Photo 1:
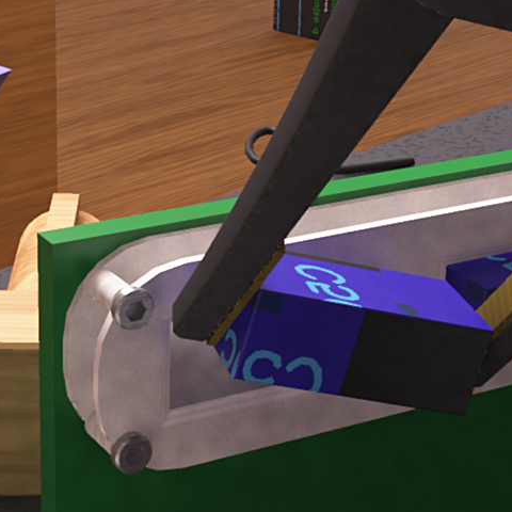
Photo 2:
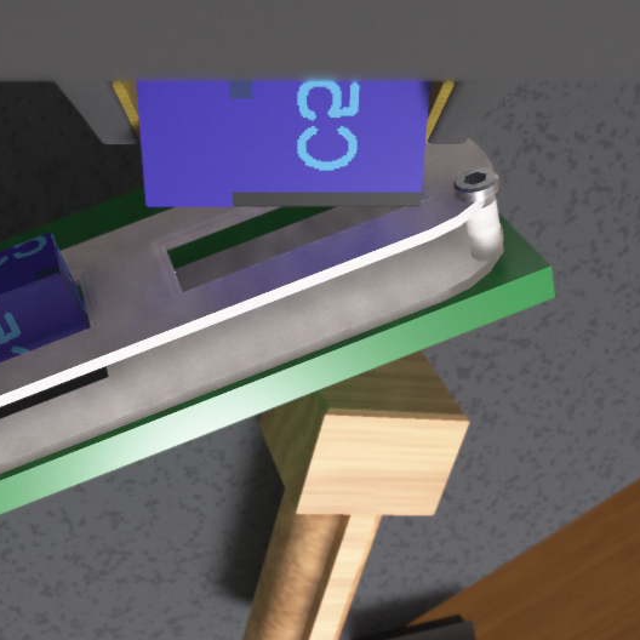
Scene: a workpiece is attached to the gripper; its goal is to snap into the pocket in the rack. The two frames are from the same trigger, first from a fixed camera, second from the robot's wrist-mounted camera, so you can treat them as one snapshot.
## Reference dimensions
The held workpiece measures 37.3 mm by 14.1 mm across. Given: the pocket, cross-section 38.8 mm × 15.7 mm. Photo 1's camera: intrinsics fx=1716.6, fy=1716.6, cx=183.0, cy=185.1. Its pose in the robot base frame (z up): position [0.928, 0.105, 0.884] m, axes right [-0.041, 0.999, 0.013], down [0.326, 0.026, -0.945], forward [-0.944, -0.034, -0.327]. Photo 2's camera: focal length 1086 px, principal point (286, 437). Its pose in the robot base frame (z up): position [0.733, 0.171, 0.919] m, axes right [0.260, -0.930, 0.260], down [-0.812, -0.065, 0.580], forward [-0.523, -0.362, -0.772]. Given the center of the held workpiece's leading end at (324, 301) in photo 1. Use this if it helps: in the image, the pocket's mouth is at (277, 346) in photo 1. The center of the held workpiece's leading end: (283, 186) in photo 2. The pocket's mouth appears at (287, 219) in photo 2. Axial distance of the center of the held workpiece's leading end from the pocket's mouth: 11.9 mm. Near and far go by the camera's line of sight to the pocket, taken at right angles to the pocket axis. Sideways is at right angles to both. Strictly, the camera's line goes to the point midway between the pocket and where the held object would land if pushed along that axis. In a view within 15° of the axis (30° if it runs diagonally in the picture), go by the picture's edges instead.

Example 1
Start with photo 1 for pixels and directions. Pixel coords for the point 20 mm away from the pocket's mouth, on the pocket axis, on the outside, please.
(345, 395)
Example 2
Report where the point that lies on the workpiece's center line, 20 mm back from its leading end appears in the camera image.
(366, 355)
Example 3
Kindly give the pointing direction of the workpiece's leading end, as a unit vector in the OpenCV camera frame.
[-0.23, -0.33, 0.92]
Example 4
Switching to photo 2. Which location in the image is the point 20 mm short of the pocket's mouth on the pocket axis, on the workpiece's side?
(251, 101)
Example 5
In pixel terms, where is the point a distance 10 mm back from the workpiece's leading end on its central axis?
(283, 117)
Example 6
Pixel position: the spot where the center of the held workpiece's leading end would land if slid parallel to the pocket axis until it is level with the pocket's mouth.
(304, 257)
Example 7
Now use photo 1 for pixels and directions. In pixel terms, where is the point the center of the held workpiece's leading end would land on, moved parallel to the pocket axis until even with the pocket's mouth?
(283, 275)
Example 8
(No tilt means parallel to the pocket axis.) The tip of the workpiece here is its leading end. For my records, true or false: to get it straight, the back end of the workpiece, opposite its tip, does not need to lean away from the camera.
False
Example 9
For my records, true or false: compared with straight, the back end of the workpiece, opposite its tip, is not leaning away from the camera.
True
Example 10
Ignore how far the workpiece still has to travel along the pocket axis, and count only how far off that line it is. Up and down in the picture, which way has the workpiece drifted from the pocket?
Up
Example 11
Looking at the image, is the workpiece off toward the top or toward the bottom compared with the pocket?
It's off toward the top of the image.
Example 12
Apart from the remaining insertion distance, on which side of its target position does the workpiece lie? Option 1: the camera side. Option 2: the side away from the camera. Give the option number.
1
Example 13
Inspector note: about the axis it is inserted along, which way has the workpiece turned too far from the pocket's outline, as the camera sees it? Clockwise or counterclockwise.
clockwise
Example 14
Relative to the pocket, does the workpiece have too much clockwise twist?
Yes.
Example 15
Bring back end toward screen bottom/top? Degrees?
Toward screen top, 10°
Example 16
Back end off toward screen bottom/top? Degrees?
Toward screen bottom, 10°
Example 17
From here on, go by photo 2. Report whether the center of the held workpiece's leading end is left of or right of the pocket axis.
Right
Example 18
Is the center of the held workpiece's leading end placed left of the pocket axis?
No
